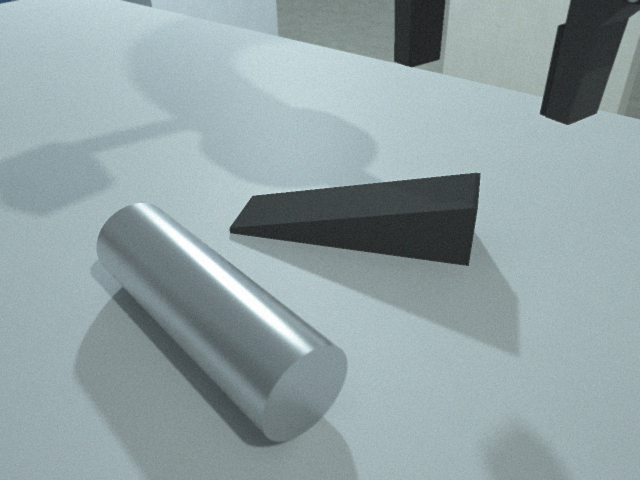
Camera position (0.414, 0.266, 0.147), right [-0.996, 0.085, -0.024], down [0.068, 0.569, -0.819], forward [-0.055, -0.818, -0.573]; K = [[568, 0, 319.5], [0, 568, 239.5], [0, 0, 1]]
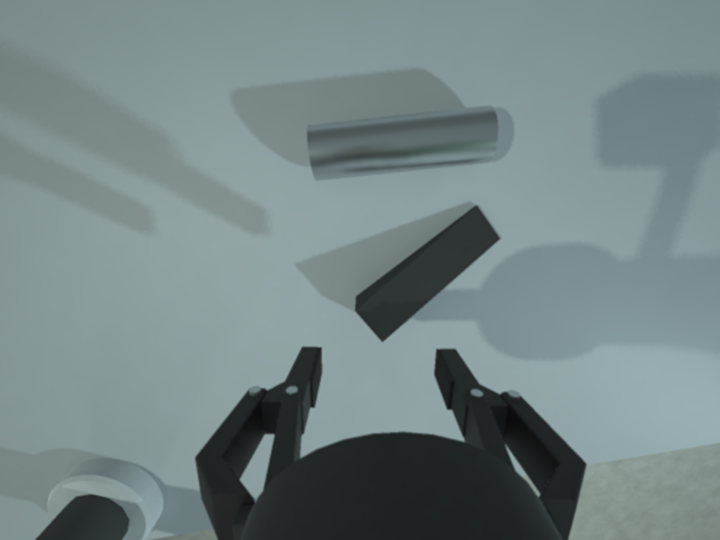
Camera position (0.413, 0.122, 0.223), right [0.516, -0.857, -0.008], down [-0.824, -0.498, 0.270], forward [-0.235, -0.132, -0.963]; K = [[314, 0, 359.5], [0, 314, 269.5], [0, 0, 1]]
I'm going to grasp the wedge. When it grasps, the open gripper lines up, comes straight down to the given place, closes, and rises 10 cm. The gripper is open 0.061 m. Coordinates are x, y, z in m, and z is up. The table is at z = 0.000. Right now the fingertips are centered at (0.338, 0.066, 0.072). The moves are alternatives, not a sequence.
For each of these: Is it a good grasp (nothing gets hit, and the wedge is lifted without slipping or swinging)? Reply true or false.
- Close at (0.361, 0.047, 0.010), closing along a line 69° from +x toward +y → true
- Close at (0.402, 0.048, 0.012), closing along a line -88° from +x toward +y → false
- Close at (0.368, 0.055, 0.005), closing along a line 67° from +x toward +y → true
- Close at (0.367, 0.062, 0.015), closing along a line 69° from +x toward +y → true
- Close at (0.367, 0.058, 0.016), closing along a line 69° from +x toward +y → true
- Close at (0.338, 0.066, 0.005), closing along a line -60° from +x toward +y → false
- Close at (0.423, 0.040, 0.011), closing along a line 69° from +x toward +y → false
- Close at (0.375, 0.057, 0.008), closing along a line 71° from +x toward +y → true
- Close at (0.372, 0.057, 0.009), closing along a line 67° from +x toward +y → true
